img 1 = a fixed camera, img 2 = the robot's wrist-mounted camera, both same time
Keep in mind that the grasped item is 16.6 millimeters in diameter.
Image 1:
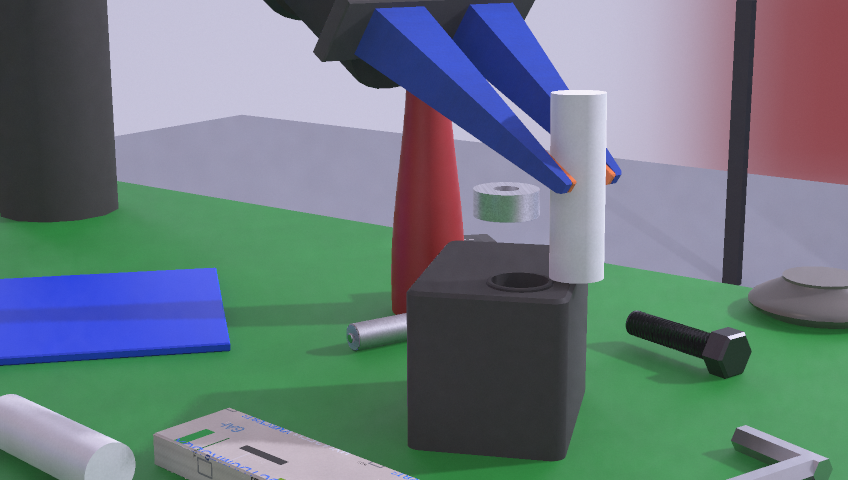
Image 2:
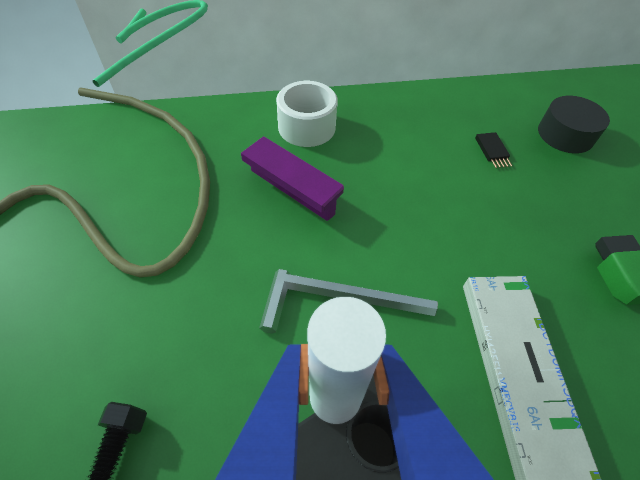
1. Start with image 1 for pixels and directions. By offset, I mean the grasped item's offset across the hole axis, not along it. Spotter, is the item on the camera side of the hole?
No

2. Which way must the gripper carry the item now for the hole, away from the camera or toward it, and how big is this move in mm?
Toward the camera, 3.2 mm.

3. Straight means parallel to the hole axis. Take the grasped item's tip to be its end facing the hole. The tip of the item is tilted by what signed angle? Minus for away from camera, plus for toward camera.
+2°

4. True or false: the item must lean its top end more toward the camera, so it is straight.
True

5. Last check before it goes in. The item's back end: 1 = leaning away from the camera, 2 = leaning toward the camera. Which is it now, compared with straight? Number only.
1

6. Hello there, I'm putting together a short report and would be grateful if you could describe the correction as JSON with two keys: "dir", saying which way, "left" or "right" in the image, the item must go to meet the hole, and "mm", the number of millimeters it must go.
{"dir": "left", "mm": 17.0}
